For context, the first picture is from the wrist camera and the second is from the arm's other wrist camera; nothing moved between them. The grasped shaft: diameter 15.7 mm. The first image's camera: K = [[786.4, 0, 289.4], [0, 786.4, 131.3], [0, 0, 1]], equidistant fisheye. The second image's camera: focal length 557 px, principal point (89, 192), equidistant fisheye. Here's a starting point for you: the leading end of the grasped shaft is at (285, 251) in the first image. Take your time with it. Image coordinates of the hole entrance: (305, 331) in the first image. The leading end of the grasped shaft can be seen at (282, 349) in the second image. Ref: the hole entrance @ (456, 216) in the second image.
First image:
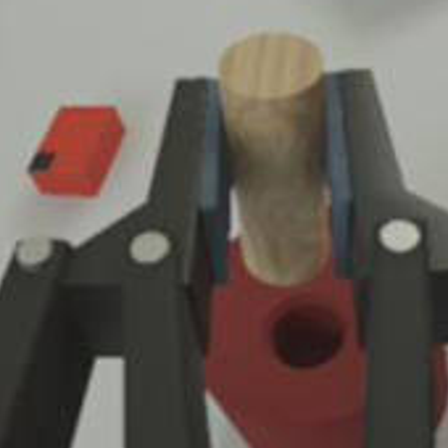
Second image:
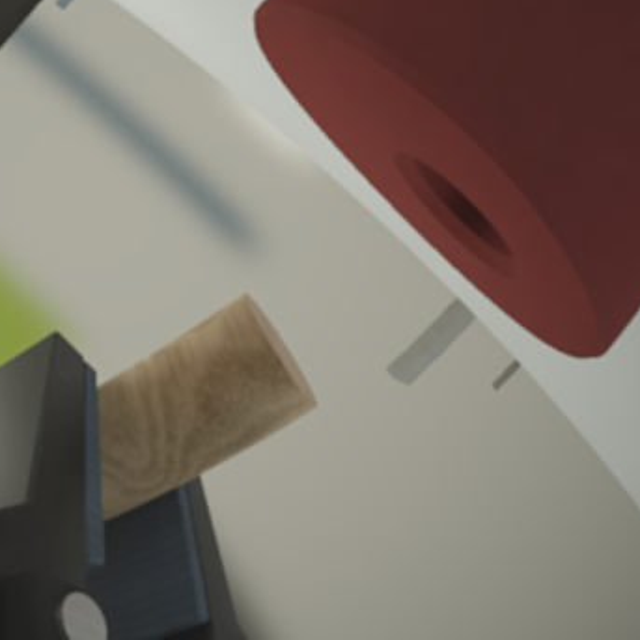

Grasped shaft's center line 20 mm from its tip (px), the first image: (279, 177)
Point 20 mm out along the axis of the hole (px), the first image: (284, 280)
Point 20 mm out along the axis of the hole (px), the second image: (326, 350)
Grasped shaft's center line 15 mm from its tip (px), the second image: (173, 416)
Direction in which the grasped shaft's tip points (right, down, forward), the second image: [0.78, -0.58, -0.21]
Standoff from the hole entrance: 0.024 m
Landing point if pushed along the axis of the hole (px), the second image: (431, 197)
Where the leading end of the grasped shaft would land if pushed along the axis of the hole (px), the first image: (310, 315)
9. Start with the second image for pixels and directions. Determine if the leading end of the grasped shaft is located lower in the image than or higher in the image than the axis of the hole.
Higher
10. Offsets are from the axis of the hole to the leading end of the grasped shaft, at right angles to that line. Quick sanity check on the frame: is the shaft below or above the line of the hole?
Above
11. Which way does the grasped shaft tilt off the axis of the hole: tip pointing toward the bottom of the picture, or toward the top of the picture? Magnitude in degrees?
9 degrees down
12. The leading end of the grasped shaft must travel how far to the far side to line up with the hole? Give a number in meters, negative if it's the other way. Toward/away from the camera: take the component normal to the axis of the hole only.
-0.002
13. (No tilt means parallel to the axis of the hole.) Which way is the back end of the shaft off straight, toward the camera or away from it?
Toward the camera, by 5°.
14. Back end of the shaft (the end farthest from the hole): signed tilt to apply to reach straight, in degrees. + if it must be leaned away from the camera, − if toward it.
5°
